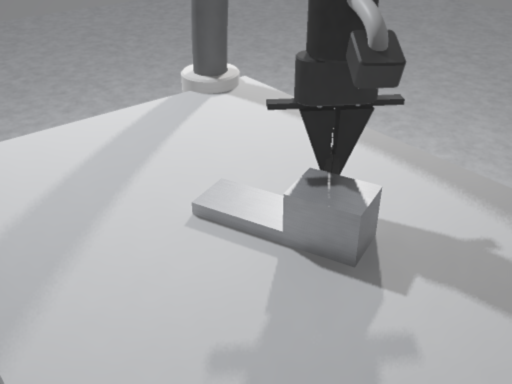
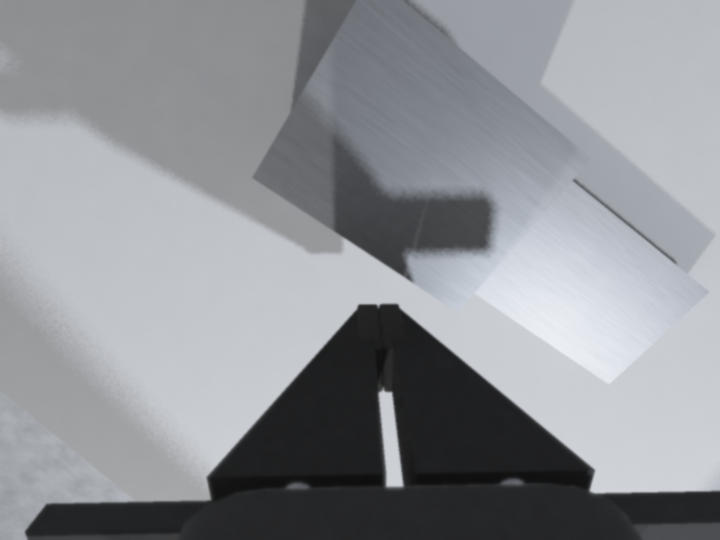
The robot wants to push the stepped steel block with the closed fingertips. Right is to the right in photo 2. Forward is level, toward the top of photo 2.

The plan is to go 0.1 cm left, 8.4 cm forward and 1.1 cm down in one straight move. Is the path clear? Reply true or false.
false
